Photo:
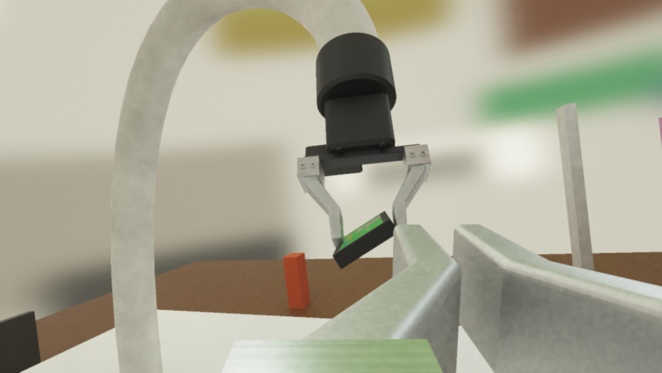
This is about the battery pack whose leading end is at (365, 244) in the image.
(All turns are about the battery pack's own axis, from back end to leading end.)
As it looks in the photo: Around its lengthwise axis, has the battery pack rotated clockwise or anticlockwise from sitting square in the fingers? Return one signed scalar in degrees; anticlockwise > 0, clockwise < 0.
28
